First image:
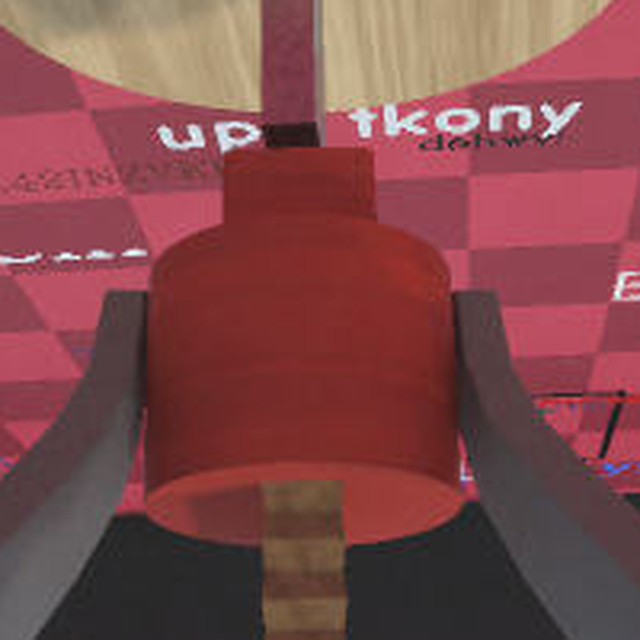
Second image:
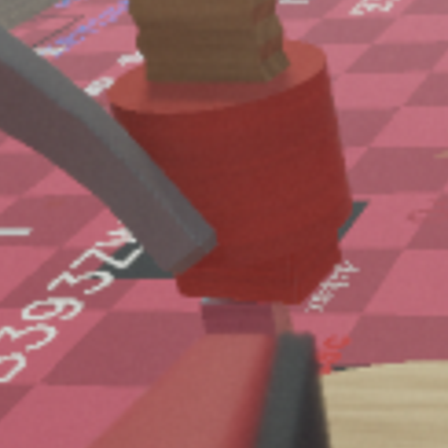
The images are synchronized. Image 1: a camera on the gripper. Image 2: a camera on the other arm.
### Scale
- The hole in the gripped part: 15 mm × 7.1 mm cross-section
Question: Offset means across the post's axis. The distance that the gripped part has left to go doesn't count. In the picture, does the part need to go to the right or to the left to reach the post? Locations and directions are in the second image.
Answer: It needs to go to the left.
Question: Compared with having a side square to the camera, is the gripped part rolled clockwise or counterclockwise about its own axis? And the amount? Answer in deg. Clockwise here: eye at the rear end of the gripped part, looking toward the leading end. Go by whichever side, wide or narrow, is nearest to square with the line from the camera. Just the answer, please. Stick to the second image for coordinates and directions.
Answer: clockwise, 35°
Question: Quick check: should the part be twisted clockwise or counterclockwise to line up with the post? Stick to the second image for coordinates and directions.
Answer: counterclockwise
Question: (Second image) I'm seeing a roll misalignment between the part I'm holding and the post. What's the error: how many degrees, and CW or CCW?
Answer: 6° CW
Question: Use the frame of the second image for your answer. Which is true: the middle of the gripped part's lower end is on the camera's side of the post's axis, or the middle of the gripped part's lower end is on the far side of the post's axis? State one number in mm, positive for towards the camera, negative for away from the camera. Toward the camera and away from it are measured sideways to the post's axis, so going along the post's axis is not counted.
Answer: 2.4
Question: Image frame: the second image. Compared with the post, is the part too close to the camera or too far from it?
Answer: Too close
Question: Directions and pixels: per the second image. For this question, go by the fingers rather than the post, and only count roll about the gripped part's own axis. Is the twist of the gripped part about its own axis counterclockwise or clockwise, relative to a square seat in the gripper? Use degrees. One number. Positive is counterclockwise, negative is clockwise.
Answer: 0
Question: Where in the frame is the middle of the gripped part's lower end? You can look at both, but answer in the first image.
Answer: [298, 196]
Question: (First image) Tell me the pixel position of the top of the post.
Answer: [294, 152]
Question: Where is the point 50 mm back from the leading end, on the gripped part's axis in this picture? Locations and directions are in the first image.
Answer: [303, 590]
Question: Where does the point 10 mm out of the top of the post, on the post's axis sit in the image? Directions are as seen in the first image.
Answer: [295, 224]
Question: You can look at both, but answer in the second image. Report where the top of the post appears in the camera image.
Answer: [241, 294]
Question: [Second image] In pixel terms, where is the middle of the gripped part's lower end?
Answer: [261, 277]
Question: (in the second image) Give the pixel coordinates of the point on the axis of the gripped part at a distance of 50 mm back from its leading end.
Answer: [206, 20]
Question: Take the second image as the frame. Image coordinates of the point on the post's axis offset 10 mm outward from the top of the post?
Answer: [231, 247]
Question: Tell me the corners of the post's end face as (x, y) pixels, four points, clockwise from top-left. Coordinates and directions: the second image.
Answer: [213, 285], [284, 286], [271, 303], [198, 302]
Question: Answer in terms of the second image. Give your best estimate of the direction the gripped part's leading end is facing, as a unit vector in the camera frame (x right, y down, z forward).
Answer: [0.11, 0.91, 0.40]
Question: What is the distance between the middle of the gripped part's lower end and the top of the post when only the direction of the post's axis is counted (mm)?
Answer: 3.7 mm
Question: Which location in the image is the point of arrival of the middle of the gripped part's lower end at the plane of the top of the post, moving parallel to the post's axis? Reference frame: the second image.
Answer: [265, 294]
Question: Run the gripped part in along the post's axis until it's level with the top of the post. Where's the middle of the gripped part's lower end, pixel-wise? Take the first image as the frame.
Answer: [298, 171]
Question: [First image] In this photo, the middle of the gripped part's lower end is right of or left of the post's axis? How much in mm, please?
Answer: right, 0.4 mm
